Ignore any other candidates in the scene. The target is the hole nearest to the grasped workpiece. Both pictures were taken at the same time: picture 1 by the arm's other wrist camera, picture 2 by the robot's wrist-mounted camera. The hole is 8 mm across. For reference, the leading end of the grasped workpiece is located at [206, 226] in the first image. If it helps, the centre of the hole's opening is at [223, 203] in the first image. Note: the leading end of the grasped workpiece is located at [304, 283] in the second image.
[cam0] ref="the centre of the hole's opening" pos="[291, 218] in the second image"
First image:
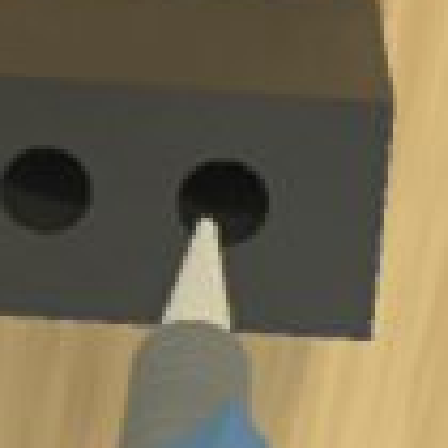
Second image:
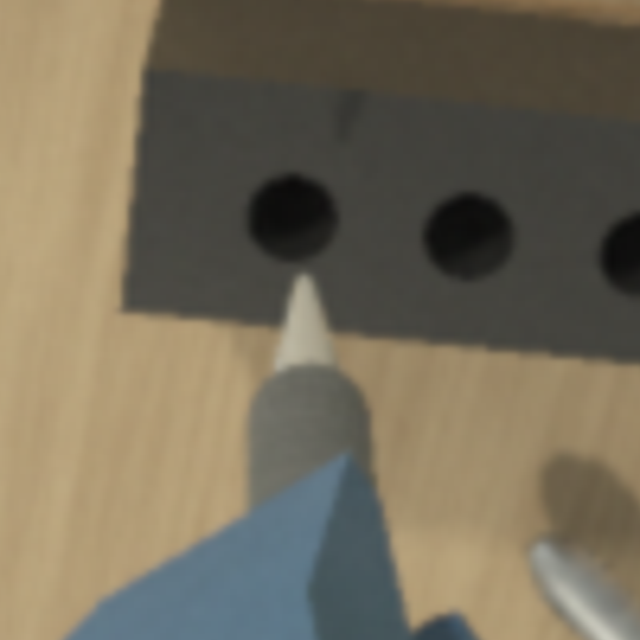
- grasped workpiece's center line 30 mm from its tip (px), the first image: [192, 368]
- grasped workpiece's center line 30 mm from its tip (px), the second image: [308, 413]
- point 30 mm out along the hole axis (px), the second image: [288, 336]
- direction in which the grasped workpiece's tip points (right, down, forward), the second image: [-0.03, -0.33, 0.95]
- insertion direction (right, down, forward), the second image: [-0.02, -0.33, 0.94]
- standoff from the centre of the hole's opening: 11.7 mm
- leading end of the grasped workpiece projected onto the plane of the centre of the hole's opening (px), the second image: [305, 240]
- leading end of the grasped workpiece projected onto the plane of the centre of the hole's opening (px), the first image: [209, 181]
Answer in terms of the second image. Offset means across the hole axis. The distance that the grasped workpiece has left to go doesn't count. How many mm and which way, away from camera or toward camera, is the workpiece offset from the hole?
1.9 mm away from the camera.
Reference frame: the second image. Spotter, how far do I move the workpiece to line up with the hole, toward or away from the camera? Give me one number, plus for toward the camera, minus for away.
+1.9 mm
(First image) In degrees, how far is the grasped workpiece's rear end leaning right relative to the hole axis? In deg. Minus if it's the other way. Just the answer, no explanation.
-1
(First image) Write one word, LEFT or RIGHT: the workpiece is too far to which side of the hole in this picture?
LEFT
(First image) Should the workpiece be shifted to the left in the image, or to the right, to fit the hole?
It should be shifted to the right.
